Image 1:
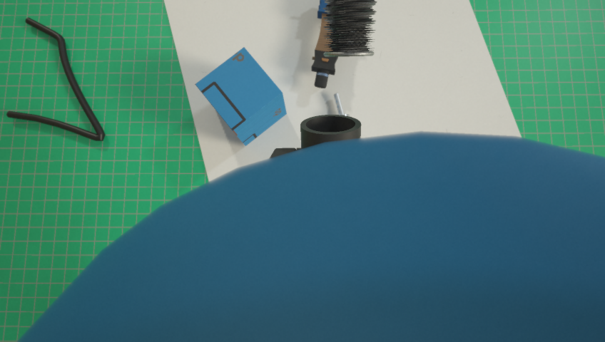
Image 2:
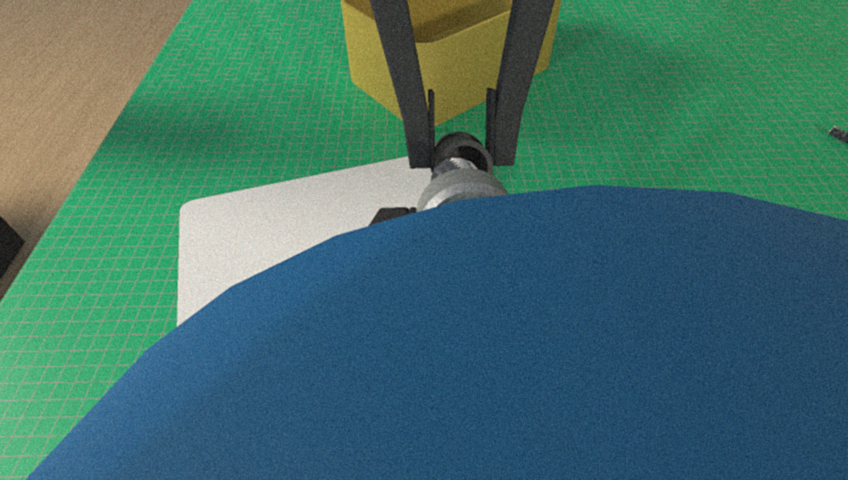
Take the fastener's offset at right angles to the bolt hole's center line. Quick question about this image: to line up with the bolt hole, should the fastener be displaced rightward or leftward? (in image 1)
It should be displaced leftward.

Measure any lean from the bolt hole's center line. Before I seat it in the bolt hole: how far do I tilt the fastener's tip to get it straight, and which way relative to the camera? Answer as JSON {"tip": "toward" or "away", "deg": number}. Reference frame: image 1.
{"tip": "away", "deg": 7.6}

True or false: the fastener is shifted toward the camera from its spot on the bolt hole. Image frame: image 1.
False

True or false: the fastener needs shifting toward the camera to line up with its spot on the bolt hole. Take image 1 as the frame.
True
